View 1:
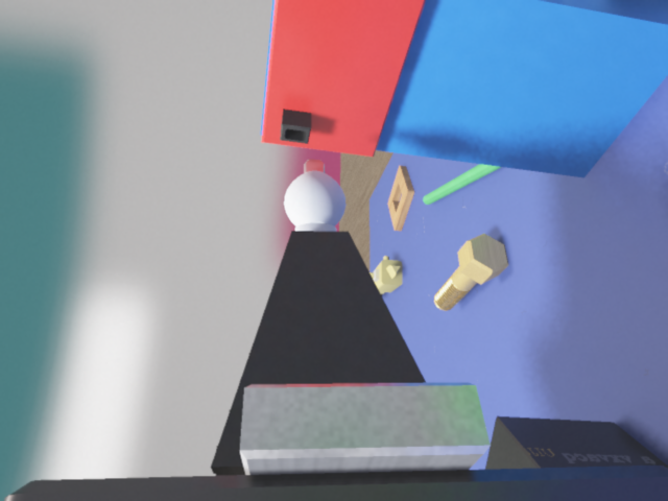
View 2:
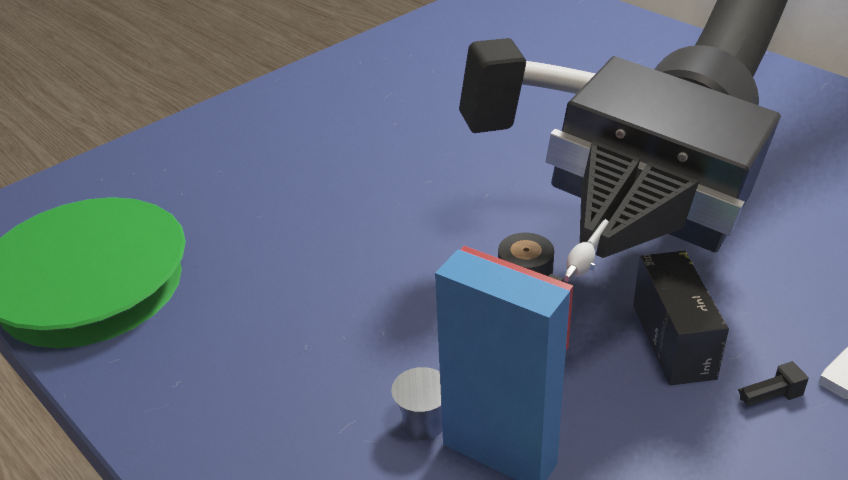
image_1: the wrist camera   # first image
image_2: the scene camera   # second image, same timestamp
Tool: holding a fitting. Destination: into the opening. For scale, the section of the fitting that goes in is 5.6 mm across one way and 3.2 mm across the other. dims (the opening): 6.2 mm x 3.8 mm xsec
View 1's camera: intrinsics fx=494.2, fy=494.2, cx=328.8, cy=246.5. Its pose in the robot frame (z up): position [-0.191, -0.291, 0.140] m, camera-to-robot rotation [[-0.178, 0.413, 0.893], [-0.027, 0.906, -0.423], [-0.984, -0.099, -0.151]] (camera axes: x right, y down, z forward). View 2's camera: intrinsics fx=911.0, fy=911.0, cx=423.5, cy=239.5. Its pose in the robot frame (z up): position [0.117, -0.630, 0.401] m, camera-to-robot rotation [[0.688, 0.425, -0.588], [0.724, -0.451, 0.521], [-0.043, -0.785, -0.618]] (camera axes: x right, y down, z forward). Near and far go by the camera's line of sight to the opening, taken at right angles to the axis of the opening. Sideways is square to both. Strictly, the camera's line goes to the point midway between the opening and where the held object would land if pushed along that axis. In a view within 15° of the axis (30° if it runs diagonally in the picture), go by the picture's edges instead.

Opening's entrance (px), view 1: (295, 135)
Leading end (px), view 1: (314, 162)
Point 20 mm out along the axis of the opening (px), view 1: (293, 183)
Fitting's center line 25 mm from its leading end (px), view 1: (315, 228)
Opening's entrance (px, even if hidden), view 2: (556, 282)
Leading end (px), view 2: (566, 278)
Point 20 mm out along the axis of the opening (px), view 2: (576, 258)
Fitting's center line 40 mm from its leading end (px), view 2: (600, 232)
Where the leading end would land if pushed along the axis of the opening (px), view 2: (555, 292)
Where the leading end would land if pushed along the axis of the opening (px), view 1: (314, 137)
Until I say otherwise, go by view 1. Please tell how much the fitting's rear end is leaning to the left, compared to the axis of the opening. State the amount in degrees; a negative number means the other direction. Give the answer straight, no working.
-1.2
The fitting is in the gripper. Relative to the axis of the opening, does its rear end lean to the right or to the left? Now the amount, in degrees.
Right, 1.2°
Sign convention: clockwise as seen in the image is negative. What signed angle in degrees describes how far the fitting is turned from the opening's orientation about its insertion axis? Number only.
7.0
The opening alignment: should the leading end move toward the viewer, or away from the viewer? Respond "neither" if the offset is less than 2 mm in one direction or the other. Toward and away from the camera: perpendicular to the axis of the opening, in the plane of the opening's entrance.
neither
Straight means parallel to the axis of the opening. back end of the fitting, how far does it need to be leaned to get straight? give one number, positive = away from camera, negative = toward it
+1.7°
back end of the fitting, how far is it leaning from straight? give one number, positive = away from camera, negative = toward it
-1.7°
